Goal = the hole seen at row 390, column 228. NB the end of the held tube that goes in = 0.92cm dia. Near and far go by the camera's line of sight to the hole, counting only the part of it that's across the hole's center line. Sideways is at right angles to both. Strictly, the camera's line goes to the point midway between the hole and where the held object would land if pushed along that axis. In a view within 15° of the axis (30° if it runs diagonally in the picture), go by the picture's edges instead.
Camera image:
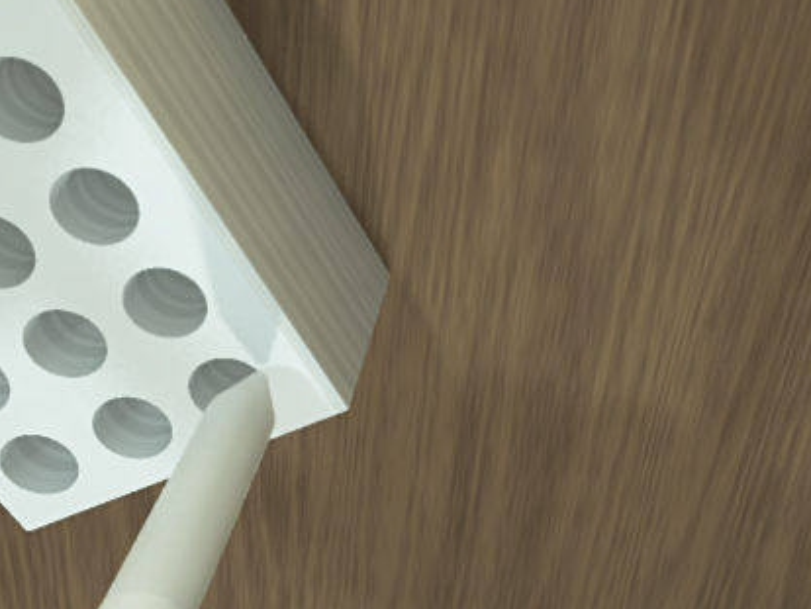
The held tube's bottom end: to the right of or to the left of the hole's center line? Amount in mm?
3 mm right
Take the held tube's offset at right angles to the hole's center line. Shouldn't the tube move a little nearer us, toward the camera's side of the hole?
No
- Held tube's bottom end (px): (259, 378)
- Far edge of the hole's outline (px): (215, 418)
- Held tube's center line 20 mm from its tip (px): (210, 482)
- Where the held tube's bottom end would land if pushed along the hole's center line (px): (263, 370)
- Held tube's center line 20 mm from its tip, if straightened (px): (210, 482)
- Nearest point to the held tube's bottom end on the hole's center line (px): (224, 399)
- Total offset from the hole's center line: 7 mm
